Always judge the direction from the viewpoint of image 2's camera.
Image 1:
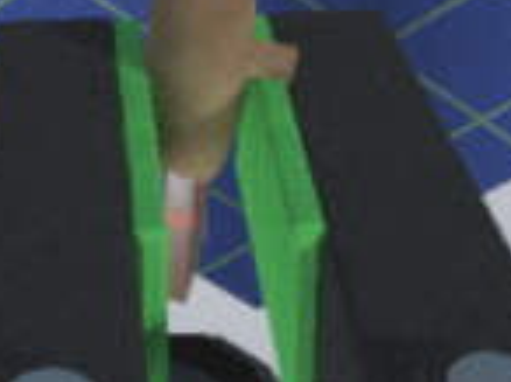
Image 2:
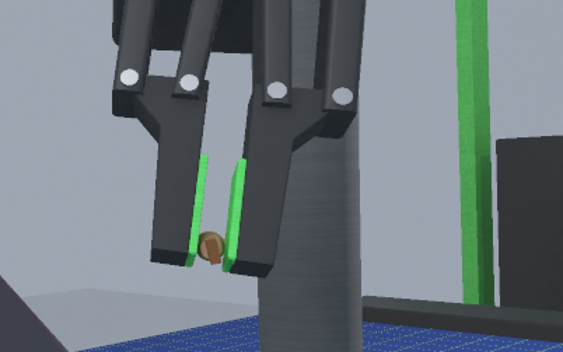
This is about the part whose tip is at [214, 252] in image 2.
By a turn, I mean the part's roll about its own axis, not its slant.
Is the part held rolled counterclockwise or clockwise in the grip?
Counterclockwise
